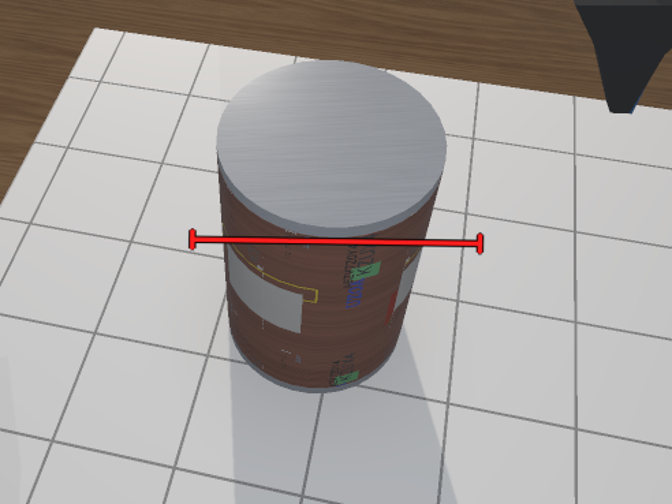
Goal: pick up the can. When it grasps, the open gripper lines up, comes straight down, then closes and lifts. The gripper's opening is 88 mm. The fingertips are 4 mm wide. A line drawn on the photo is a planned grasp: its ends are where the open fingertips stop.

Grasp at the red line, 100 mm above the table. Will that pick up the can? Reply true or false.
false
